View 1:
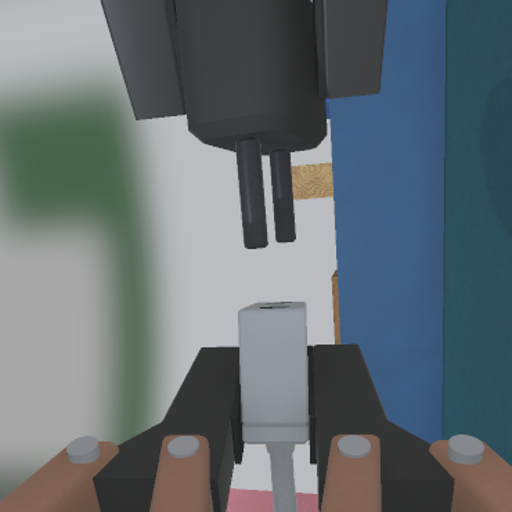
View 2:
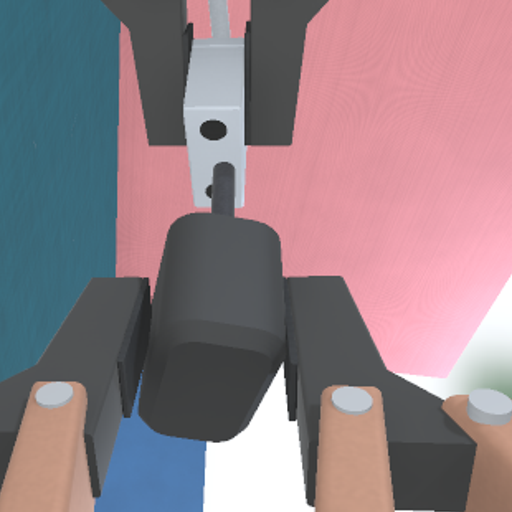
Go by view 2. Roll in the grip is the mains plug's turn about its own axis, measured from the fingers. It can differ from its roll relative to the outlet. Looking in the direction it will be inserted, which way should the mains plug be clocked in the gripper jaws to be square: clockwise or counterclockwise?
Counterclockwise
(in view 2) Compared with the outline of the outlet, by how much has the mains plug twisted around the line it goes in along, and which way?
Clockwise, 15°.
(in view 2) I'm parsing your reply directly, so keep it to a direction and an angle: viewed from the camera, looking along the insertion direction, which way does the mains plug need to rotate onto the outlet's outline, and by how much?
counterclockwise 15°
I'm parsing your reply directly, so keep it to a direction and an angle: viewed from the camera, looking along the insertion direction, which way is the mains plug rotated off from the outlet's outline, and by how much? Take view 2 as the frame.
clockwise 15°
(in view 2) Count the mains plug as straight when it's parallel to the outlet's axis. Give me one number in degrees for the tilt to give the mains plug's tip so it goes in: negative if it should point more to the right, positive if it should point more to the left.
-2°
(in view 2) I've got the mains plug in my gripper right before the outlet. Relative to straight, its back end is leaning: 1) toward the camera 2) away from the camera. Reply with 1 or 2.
1
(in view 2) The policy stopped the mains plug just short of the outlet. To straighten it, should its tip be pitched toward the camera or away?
Its tip should be pitched toward the camera.
